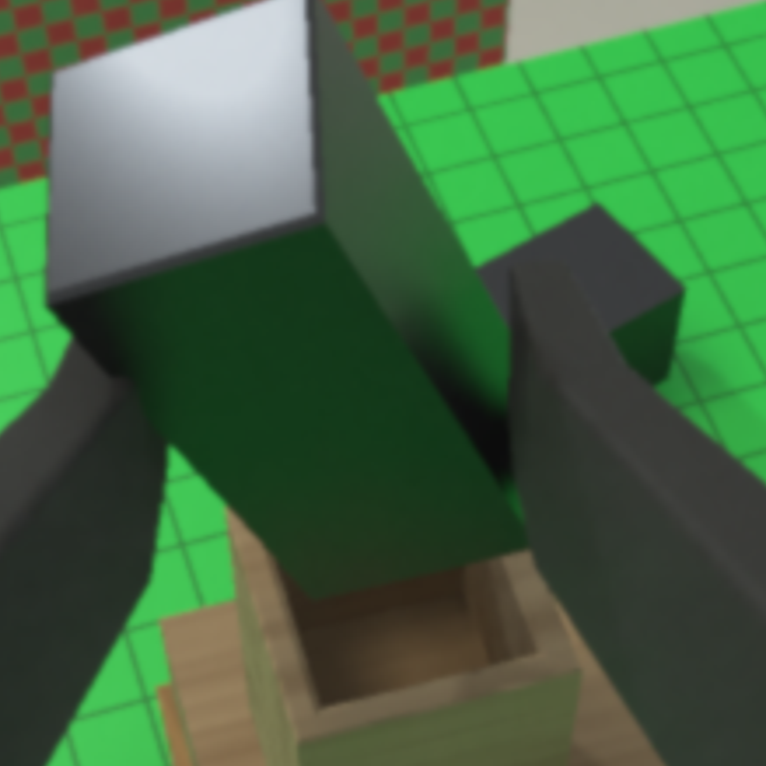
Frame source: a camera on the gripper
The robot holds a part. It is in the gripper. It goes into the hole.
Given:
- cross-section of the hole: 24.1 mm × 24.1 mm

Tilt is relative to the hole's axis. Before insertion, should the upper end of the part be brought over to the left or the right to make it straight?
right
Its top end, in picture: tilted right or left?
left
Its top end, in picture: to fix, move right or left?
right
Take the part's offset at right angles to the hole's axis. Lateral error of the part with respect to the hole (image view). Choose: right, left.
Right
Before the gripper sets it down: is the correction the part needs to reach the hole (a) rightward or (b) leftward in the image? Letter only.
b
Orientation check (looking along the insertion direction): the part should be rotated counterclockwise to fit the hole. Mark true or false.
True
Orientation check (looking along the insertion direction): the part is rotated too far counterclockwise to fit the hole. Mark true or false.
False
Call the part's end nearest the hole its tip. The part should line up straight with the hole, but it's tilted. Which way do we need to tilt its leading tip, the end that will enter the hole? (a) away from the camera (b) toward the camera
b
